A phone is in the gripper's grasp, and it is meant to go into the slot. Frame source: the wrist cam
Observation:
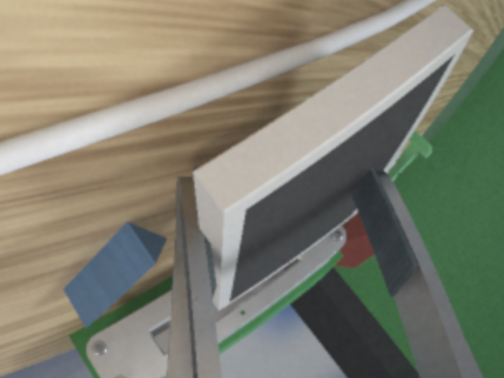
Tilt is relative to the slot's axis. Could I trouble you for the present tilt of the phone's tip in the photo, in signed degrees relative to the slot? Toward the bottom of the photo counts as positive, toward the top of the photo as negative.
-6°

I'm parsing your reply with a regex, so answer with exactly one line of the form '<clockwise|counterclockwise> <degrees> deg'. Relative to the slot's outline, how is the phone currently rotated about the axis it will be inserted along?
clockwise 3 deg

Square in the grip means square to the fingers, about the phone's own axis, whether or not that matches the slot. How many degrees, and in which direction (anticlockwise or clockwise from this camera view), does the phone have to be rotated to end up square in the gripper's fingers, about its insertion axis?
29°, clockwise

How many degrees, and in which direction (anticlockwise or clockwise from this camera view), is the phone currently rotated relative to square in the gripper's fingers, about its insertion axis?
29°, anticlockwise

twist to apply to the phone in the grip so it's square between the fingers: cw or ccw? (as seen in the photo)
cw

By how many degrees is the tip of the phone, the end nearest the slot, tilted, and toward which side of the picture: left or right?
9° to the right

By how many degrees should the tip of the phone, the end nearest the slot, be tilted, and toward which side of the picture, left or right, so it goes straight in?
9° to the left

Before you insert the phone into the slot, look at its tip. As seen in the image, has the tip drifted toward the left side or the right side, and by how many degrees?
The right side, 9 degrees

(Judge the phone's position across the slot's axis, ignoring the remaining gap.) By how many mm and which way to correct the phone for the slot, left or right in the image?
19.8 mm left

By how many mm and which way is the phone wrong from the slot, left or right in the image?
19.8 mm right

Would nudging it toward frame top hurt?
Yes
